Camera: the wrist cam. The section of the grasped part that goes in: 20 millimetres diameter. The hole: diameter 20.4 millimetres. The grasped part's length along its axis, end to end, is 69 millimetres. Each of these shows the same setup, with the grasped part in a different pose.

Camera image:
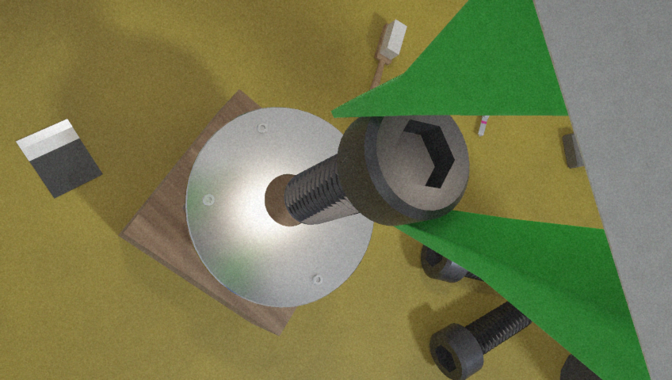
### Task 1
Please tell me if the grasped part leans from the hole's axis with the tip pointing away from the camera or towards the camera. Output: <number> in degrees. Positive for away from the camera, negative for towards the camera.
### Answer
-1
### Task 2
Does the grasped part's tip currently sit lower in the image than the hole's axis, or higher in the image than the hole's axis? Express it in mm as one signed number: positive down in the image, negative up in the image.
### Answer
+1.1
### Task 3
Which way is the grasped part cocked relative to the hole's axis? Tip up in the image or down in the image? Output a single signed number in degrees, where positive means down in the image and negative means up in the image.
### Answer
+3
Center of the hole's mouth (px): [289, 200]

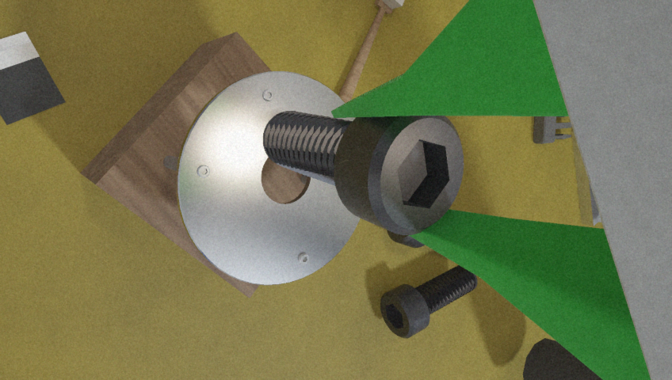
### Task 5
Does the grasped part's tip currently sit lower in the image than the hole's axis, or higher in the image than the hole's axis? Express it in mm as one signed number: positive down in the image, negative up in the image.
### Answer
-13.2
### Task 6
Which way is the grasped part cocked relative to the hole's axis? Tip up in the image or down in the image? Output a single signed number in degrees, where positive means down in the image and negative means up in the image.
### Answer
-5
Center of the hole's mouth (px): [286, 176]

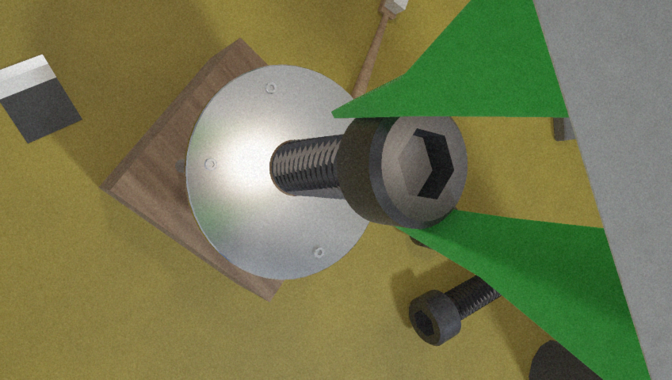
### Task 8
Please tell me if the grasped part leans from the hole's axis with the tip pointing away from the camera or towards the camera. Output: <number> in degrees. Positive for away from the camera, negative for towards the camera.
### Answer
0
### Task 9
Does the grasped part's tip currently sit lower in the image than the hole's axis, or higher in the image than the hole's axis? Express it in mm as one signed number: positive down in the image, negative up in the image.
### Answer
0.0
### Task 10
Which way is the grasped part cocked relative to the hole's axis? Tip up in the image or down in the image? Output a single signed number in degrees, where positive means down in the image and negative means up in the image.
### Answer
0
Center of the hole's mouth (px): [295, 167]

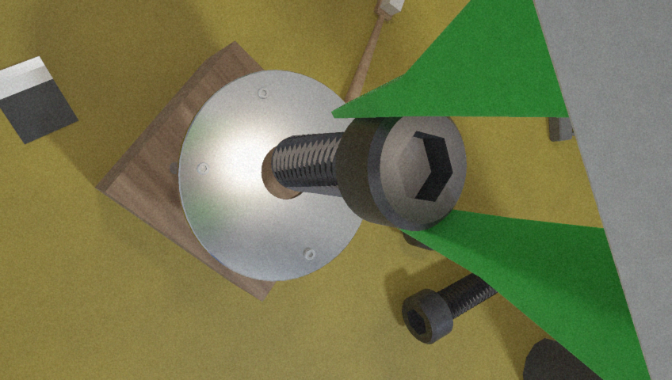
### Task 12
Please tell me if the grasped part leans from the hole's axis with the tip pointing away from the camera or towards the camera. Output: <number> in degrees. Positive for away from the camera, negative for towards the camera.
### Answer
0
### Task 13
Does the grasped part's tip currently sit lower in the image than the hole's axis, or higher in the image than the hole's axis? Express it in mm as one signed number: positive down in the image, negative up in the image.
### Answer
-3.2
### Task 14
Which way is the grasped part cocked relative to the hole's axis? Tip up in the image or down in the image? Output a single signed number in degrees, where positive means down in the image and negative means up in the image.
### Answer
-1
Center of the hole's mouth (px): [286, 171]

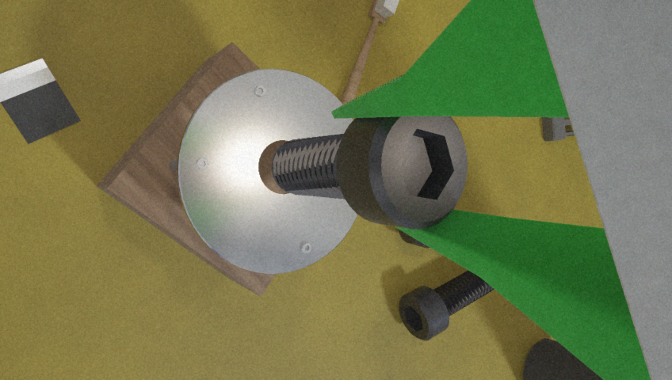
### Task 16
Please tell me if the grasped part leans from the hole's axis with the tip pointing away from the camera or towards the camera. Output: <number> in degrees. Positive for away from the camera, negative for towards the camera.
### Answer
0
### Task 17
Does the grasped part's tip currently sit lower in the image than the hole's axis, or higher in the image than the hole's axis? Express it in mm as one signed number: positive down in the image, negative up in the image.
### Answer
+0.1
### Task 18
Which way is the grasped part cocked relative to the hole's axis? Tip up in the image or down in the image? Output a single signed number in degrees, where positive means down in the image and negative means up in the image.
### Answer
0
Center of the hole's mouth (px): [283, 167]

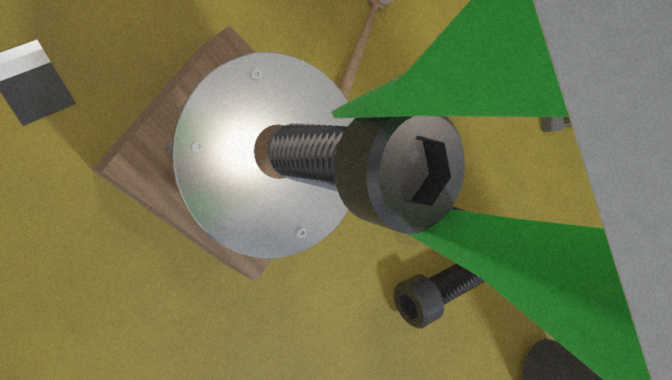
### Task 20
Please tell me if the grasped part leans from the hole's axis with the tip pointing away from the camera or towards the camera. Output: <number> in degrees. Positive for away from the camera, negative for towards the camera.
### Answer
0
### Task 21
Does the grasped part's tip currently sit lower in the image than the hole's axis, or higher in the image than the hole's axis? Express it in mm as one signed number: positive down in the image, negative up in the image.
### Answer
0.0
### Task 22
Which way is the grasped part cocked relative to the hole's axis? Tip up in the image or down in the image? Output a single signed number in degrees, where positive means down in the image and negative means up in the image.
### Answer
-5
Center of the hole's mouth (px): [279, 151]
